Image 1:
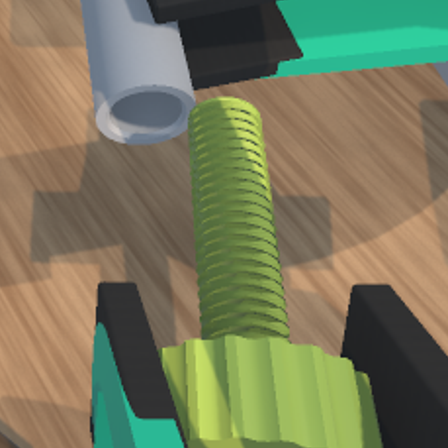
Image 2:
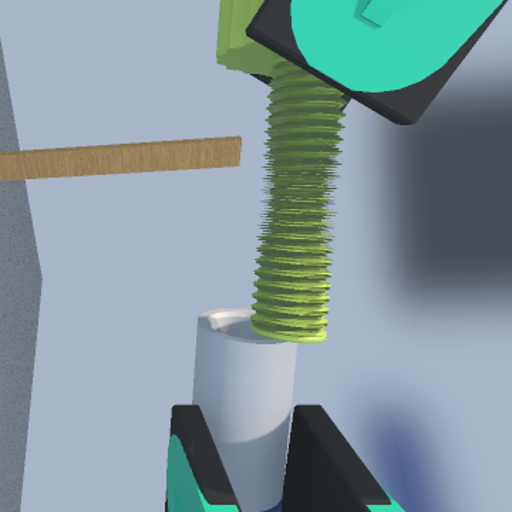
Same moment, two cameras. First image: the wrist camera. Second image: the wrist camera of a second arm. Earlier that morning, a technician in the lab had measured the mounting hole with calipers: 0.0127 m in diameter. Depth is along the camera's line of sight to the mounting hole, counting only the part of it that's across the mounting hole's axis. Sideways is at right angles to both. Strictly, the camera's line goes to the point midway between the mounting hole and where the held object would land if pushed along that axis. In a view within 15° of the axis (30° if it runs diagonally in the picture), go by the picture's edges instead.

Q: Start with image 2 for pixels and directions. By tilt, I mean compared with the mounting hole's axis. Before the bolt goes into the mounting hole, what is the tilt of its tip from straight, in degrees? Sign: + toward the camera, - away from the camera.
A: +8°

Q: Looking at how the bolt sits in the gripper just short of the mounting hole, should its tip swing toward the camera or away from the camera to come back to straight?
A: Its tip should swing 8° away from the camera.

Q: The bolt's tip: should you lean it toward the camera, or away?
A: away

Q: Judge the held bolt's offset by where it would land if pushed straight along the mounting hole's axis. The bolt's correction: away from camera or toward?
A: Away from the camera.

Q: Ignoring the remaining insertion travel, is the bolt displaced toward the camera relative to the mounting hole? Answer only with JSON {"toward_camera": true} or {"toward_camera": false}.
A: {"toward_camera": true}

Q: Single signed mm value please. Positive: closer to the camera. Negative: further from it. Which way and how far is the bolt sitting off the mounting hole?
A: 10.8

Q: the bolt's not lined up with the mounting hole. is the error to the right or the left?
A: to the right
